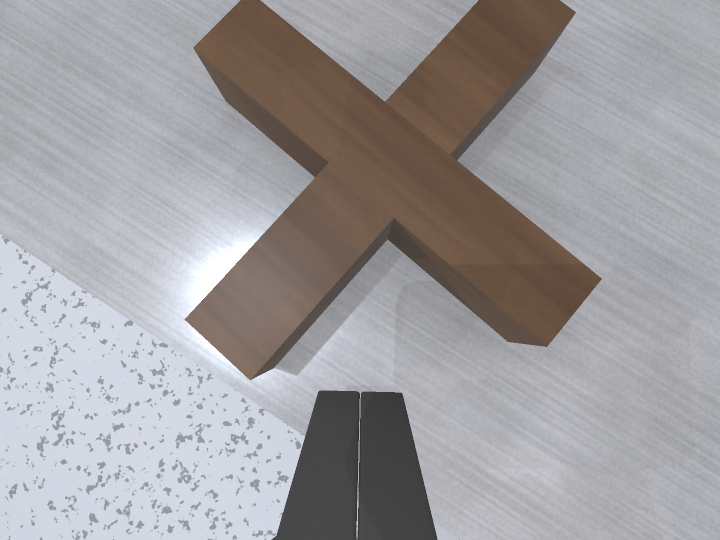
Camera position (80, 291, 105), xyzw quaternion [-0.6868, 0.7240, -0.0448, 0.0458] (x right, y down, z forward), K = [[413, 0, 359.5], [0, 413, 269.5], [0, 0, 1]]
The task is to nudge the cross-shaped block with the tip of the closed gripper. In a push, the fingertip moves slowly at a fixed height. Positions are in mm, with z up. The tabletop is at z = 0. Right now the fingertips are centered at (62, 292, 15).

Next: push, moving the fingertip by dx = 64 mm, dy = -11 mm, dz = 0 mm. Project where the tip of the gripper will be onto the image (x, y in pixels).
(394, 124)

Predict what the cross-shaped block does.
It slides along with almost no turn.

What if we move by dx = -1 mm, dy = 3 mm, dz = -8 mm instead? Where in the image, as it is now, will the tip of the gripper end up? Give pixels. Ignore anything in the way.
(348, 411)

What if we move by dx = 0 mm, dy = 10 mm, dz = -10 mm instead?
(317, 407)

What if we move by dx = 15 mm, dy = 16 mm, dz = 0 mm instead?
(281, 344)

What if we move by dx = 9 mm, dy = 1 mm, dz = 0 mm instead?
(351, 369)
